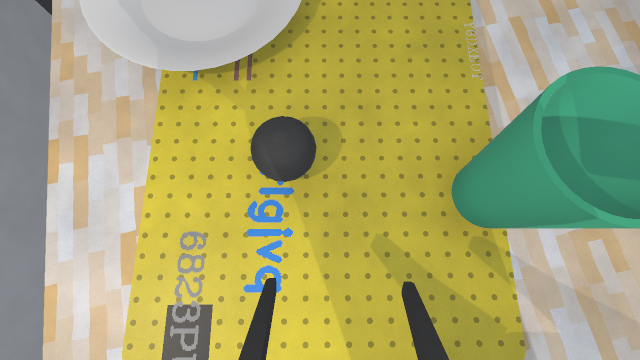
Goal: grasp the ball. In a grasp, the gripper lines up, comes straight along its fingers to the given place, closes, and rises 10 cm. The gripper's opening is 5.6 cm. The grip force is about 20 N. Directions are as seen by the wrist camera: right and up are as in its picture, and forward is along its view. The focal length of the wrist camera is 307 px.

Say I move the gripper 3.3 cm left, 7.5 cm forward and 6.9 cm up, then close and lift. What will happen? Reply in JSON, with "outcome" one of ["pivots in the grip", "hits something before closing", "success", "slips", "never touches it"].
{"outcome": "success"}
